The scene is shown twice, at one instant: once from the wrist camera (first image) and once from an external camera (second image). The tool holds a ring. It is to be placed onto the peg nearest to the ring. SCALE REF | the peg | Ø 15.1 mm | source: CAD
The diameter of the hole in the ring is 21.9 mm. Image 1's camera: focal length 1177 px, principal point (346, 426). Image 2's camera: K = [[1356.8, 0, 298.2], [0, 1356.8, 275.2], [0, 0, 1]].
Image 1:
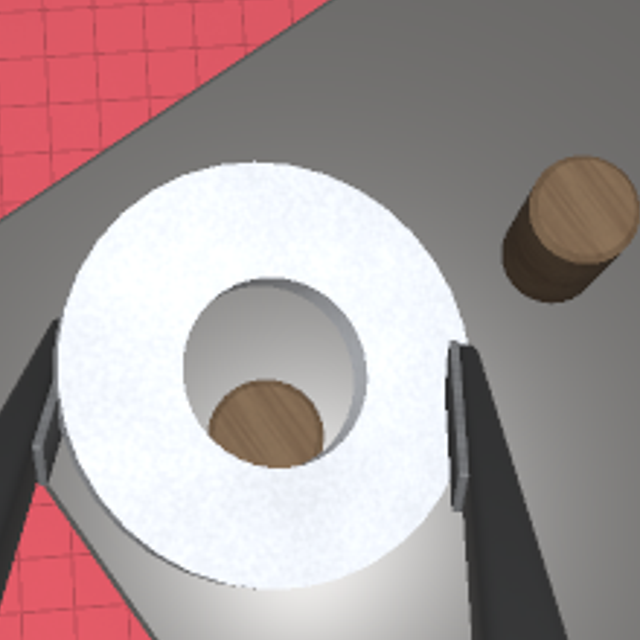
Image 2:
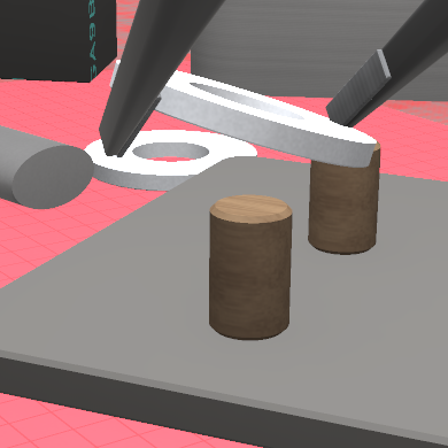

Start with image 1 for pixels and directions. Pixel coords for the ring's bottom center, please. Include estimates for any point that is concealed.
(266, 378)
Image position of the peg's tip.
(265, 435)
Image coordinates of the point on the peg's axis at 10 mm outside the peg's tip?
(263, 425)
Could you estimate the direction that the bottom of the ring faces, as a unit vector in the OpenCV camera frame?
[-0.34, 0.11, 0.93]
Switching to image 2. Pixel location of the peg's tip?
(251, 205)
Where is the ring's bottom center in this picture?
(240, 125)
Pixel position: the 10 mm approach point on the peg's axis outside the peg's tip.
(252, 151)
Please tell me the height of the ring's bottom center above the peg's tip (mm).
13.7
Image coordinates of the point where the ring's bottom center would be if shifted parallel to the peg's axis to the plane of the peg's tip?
(238, 197)
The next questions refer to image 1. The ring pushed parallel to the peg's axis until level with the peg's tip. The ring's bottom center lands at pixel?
(269, 396)
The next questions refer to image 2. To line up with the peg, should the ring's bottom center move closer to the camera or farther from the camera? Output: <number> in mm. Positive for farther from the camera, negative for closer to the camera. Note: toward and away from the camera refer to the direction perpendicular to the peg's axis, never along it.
-4.5
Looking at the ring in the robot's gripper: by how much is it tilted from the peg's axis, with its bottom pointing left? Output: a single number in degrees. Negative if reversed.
16
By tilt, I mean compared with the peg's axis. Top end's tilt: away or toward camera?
away
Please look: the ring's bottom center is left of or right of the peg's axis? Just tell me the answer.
left
